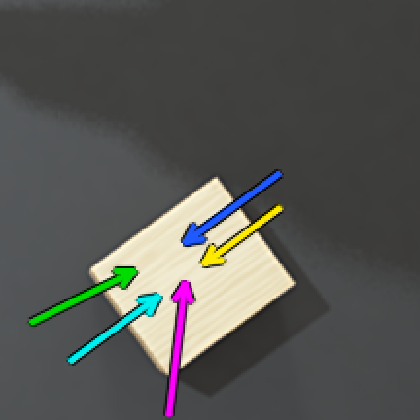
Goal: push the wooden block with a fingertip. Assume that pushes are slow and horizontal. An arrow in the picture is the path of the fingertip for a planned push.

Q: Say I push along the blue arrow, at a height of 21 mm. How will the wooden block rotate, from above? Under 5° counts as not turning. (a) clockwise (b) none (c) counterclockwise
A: c
